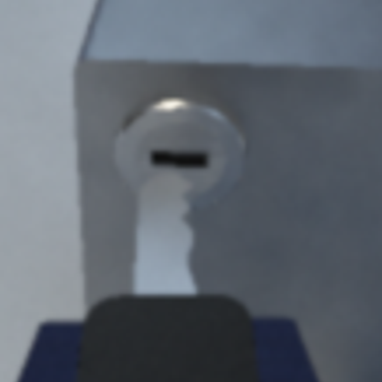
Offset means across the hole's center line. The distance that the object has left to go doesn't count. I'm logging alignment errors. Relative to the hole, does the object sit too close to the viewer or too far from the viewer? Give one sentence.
It sits too far from the viewer.
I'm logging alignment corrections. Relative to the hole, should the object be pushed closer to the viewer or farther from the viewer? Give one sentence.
It should be pushed closer to the viewer.
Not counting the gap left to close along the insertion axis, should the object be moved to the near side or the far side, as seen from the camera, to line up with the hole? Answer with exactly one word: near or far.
near
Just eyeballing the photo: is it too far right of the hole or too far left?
It's too far left.
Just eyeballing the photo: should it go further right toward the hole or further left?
It should go further right.
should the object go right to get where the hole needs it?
yes
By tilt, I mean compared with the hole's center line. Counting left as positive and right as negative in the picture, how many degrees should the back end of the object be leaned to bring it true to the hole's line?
4°
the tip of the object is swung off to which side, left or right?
left
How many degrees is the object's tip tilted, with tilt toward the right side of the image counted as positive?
-4°
